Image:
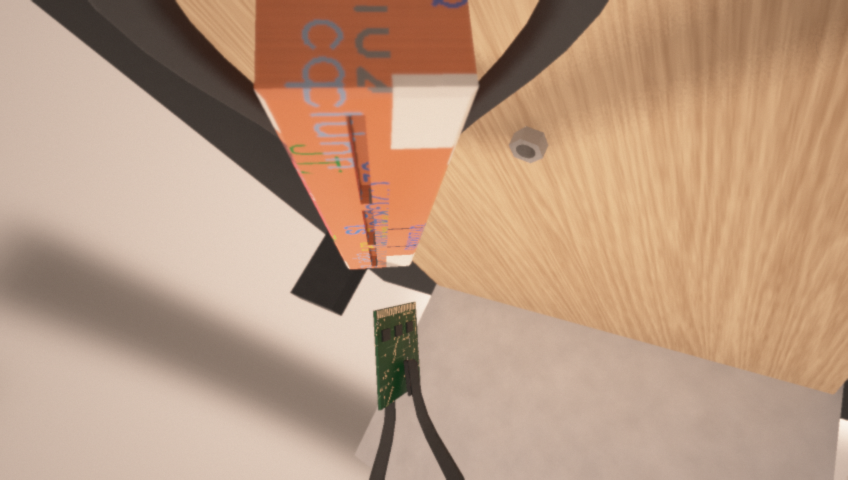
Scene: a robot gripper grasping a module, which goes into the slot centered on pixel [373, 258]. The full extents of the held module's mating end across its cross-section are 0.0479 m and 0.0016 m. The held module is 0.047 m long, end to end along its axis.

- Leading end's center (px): x=396, y=305
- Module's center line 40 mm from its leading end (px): x=400, y=382
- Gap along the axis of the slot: 2.3 cm
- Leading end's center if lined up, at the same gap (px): x=376, y=304
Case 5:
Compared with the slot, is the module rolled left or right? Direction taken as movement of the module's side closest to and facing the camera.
Left
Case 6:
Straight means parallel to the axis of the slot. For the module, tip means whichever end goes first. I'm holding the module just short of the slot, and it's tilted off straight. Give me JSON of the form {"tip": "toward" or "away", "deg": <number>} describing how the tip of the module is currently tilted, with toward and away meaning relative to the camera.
{"tip": "toward", "deg": 8.2}
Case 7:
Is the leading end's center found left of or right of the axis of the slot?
Right
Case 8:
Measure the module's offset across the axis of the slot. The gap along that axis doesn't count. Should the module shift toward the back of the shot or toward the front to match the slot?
Toward the front
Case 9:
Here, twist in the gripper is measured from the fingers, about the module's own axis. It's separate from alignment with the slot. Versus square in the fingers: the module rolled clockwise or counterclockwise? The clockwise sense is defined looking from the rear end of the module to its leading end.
Counterclockwise
